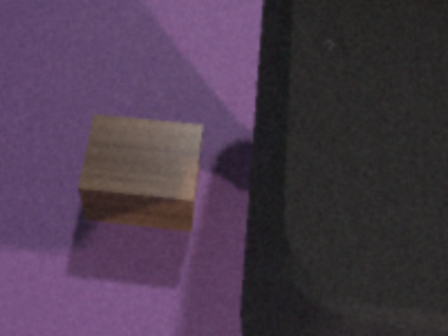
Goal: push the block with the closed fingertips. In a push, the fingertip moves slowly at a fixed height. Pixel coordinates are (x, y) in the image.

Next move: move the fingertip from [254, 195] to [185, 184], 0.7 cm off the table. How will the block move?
It slides along with almost no turn.
